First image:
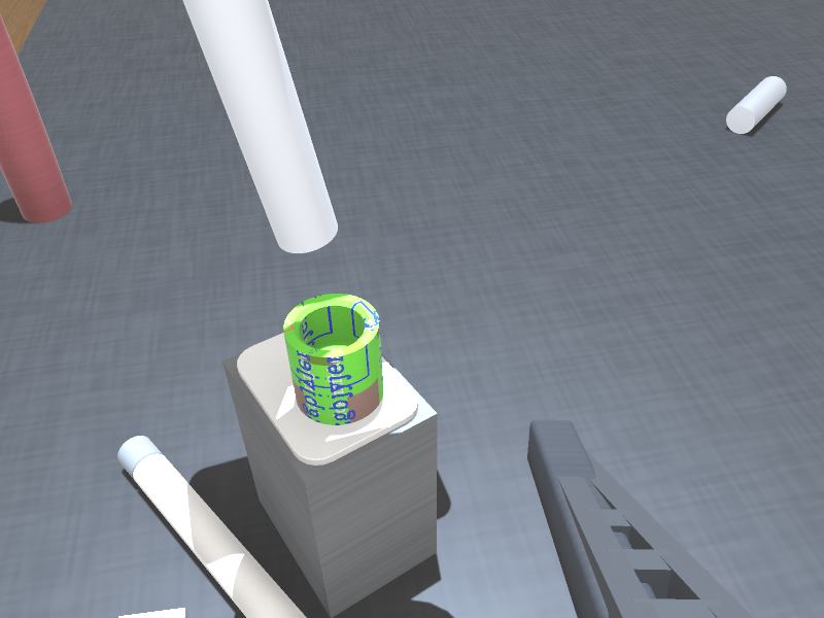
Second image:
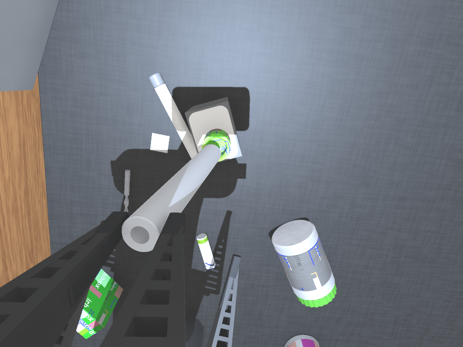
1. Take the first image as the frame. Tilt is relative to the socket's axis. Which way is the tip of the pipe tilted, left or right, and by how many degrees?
Right, 9 degrees
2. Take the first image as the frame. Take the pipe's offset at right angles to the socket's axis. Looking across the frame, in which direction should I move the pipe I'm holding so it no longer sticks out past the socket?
To the right.
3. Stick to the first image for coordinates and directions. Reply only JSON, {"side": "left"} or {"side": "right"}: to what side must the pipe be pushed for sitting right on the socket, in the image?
{"side": "right"}
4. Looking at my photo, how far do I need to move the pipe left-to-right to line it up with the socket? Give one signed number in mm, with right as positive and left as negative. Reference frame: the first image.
+3.0 mm
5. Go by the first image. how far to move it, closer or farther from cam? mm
closer, 1.5 mm
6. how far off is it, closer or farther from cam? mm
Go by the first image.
farther, 1.5 mm
